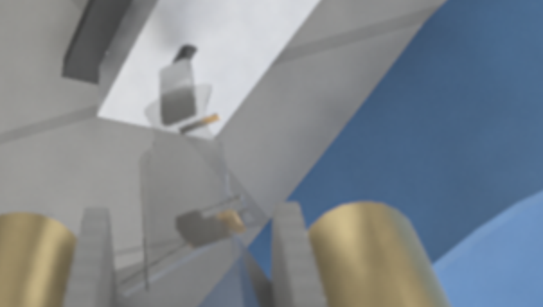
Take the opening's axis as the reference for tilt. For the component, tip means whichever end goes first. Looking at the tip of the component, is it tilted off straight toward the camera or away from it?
Away
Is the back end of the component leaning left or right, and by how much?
Right, 2°
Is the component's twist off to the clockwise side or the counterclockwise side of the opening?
clockwise
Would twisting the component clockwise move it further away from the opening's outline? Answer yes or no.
Yes
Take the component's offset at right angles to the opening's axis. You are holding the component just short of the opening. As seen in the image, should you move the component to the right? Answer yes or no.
Yes
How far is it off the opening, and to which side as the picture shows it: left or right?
1.1 mm to the left
